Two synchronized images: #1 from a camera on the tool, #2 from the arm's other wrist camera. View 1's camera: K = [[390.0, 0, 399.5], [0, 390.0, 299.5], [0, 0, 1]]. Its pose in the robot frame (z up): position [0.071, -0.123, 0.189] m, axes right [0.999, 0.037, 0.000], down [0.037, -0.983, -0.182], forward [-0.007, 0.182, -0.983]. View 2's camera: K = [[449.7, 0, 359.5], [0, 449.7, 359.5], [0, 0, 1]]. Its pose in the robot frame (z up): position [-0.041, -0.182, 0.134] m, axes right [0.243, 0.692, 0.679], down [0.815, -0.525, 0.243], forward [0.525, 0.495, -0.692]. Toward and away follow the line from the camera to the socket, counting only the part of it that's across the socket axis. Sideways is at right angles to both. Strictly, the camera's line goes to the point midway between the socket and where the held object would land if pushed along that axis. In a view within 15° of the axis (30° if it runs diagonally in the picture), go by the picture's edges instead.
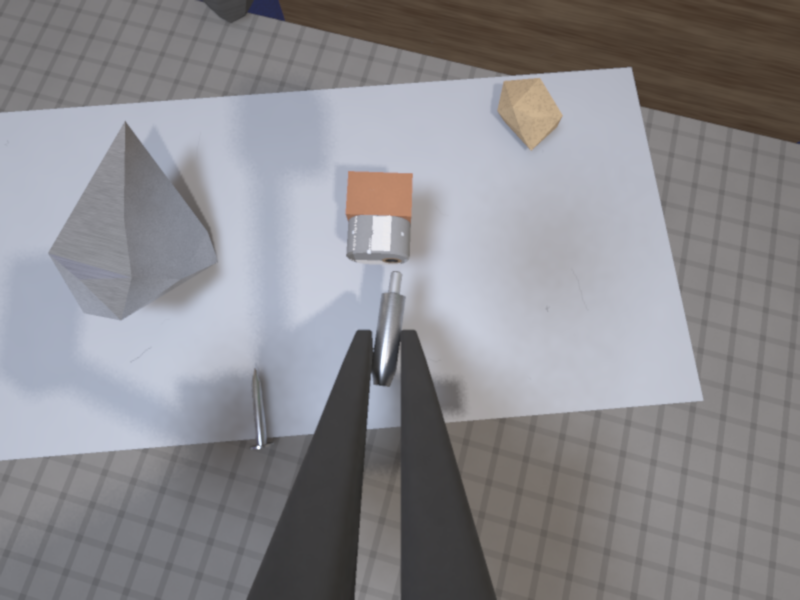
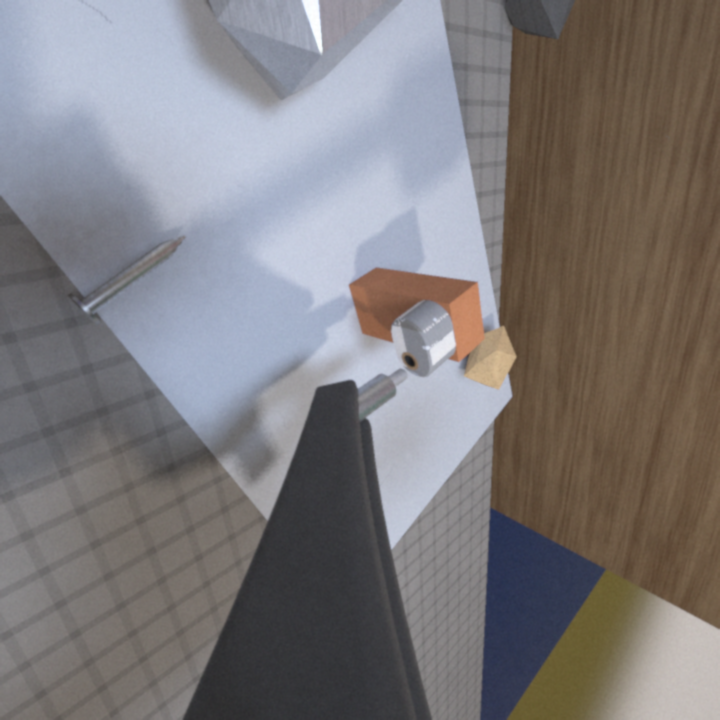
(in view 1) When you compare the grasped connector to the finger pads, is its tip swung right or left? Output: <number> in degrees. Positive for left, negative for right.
-7
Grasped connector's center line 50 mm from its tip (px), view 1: (381, 383)
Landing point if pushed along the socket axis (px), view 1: (397, 260)
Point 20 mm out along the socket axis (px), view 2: (378, 387)
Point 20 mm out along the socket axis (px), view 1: (389, 303)
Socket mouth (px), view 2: (409, 361)
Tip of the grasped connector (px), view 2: (403, 373)
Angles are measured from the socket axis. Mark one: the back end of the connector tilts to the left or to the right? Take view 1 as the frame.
left
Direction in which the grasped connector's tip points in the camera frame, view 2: [0.71, -0.45, 0.54]
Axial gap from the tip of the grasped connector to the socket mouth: 5 mm
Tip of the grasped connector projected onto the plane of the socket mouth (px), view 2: (412, 366)
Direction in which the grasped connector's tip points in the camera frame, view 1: [0.13, -0.98, 0.18]
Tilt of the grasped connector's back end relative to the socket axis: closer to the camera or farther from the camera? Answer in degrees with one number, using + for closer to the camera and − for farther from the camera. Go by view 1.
0
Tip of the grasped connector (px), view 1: (396, 272)
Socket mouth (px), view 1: (391, 260)
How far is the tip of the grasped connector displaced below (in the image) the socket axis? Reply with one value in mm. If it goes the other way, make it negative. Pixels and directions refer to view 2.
2
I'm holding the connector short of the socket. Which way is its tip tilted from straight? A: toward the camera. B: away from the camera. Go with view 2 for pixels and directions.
B
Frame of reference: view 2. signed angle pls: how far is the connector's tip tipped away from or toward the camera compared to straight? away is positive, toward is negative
+4°
